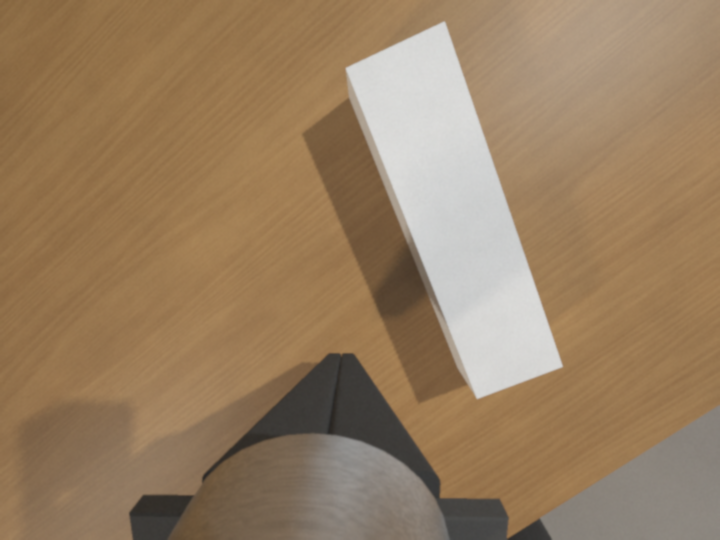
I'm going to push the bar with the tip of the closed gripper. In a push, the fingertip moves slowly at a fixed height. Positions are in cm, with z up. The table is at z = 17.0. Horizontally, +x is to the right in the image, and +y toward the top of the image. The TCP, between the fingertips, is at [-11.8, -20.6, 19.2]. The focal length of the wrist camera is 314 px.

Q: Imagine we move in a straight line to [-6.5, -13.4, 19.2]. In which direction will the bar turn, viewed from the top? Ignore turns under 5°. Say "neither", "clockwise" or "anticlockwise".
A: neither
